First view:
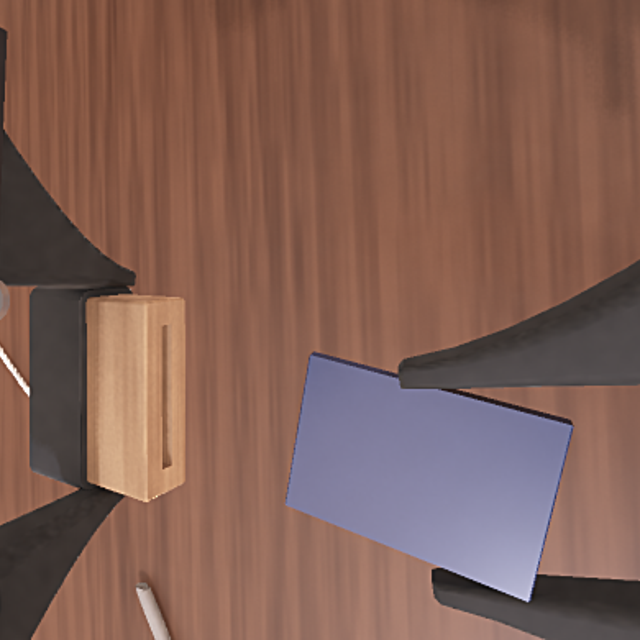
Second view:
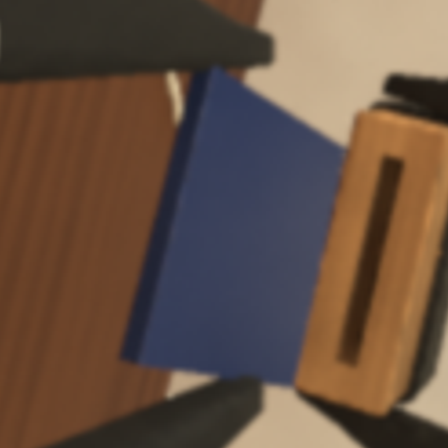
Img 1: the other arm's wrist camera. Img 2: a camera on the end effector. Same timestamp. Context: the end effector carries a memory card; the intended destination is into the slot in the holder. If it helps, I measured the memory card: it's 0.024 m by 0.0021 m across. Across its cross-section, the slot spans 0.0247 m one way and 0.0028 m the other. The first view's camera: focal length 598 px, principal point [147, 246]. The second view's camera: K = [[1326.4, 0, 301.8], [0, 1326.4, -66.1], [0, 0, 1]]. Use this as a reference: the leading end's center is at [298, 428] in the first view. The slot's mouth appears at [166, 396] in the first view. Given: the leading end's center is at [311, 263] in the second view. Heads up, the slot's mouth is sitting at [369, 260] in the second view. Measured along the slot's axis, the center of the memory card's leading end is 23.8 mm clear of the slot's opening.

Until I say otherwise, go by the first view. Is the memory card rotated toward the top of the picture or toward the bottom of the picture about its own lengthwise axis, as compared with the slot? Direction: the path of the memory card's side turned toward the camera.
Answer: down

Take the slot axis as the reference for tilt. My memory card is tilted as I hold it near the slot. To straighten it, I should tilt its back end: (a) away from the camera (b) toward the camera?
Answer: b

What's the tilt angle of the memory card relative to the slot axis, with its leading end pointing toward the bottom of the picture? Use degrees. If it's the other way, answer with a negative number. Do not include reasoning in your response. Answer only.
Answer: -7

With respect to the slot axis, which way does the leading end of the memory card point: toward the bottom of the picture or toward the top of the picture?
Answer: up

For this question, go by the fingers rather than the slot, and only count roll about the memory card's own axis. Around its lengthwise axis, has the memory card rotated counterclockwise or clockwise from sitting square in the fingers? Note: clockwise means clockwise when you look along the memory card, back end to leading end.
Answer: clockwise
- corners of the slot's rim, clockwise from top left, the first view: [161, 325], [171, 324], [172, 465], [162, 469]
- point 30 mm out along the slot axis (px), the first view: [334, 428]
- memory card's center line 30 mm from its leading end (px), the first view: [532, 506]
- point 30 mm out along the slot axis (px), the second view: [305, 290]
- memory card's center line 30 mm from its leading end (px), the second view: [178, 212]
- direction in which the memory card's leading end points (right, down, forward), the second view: [0.37, 0.35, 0.86]
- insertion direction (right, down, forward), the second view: [0.25, 0.14, 0.96]
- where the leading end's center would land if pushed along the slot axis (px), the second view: [361, 244]
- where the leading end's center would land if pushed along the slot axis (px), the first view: [171, 403]
